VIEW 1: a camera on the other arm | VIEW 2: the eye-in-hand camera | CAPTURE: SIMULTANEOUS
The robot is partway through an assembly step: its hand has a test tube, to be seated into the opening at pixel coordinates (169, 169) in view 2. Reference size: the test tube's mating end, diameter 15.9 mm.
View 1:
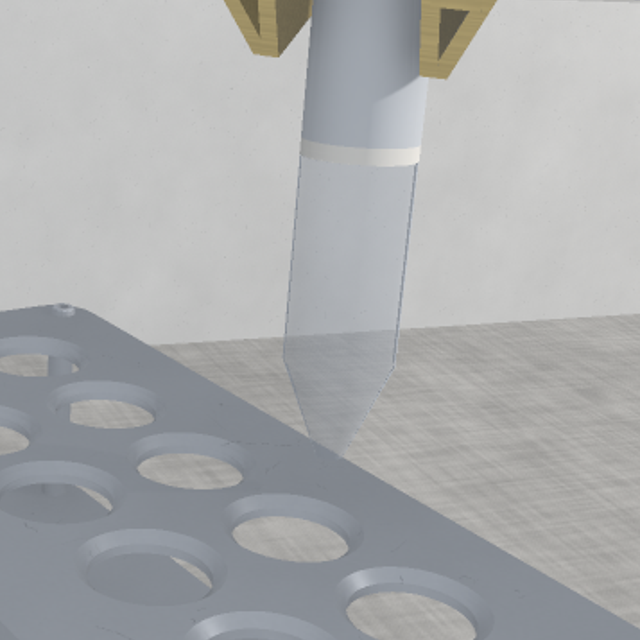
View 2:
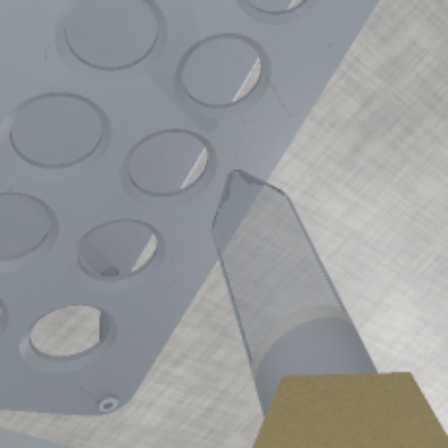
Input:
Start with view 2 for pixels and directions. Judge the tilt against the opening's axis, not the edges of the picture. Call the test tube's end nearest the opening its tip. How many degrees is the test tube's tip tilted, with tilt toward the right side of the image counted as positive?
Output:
-3.5°
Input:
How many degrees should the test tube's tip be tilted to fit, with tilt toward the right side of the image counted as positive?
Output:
3.5°
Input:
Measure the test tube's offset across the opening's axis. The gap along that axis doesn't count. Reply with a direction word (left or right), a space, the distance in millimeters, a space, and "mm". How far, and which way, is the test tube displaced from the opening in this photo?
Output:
right 13.0 mm
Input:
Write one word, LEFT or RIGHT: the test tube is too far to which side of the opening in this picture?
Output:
RIGHT
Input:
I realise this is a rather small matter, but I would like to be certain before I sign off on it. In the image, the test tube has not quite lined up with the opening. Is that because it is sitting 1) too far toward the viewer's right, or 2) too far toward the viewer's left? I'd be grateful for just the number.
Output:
1
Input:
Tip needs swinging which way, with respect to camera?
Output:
Toward the camera.
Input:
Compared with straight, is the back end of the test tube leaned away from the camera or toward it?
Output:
Toward the camera
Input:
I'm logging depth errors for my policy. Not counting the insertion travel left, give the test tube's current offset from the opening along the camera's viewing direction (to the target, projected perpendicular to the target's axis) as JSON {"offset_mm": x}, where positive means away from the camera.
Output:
{"offset_mm": 1.9}
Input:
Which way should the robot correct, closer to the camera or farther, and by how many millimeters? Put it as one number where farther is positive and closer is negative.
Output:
-1.9 mm
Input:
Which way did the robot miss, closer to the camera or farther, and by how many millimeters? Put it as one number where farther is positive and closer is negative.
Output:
+1.9 mm
